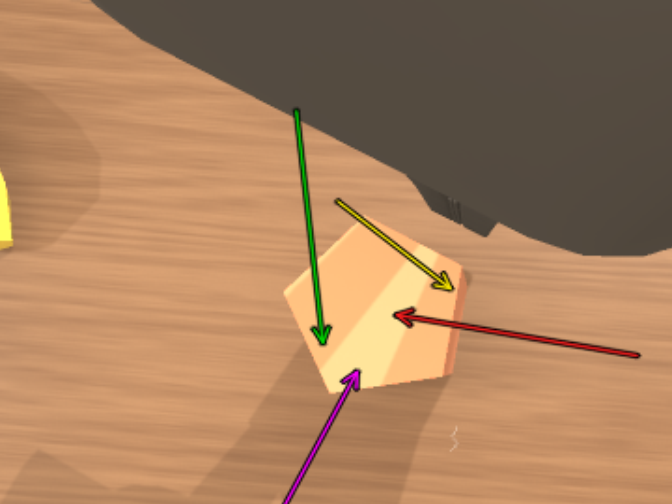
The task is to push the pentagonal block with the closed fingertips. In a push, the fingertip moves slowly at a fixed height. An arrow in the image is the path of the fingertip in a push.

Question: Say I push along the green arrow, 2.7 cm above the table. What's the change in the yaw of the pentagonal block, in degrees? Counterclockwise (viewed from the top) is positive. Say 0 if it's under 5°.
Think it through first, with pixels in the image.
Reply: The push goes from (296, 110) to (322, 342).
In the image, it goes mostly down.
The center of mass is at (390, 314). Projected to the push's height, it's at (386, 312).
The push's line passes left of the center of mass.
Pushing down, left of the center of mass, turns it counterclockwise.
Answer: 38
